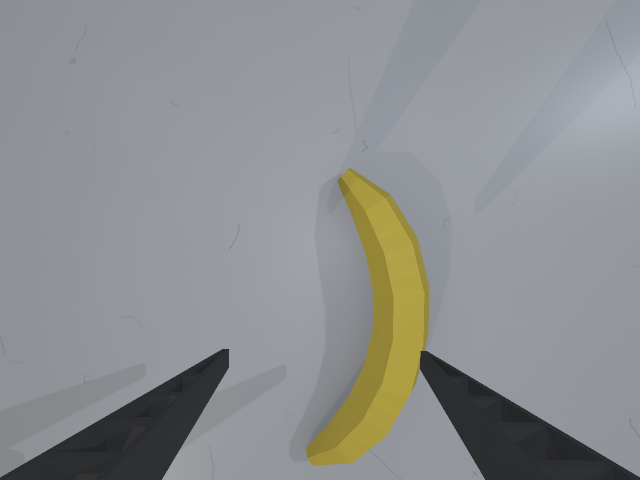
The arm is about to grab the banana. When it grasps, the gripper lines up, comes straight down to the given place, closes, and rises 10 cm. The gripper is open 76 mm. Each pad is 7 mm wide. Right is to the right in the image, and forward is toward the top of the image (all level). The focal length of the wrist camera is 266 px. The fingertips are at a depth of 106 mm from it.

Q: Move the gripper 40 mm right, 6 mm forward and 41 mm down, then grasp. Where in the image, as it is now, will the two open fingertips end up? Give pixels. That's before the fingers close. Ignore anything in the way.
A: (328, 311) and (467, 312)

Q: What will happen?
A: It's held firmly, and lifts cleanly.
